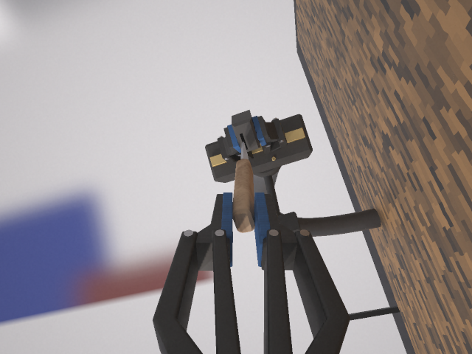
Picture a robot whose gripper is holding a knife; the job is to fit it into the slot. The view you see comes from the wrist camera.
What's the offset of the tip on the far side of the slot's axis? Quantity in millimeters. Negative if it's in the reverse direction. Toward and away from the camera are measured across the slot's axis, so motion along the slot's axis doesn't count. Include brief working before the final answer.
Tip at [245, 148], slot at [243, 141]
Gap along the axis ≈ 4.7 mm
Pushed straight in, it lands at [245, 146]
Its miss has a component of 4.4 px away from the camera
Scale that way ≈ 0.97 px/mm
Offset = 4.4 / 0.97 = 4.5 mm
Answer: 4.5
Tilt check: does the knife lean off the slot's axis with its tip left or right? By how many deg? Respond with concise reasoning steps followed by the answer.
Tip at [245, 148]
50 mm back along its center line: [244, 172]
If it were straight, that would be at [247, 175]
The difference has a component of 3.0 px left
At about 1.29 px/mm, that's 3.0 / 1.29 = 2.3 mm
Its back end leans asin(2.3 / 50) = 3° that way, so its tip points right
Answer: 3 degrees right
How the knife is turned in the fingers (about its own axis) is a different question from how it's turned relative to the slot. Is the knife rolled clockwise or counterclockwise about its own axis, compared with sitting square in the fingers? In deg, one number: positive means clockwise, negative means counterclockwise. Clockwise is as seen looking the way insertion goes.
-17
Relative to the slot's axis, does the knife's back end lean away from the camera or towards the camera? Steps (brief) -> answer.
If it were straight, the knife would be seen about 25° from end-on
It's seen about 22° from end-on
Its back end leans 25 - 22 = 3° towards the camera, so its tip points away from the camera
Answer: towards
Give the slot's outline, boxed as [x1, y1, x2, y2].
[239, 133, 248, 150]
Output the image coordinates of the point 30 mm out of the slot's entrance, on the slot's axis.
[245, 156]
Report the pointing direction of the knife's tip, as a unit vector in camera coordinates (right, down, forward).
[0.04, -0.47, 0.88]
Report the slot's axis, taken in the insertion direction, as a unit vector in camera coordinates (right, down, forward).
[-0.01, -0.51, 0.86]
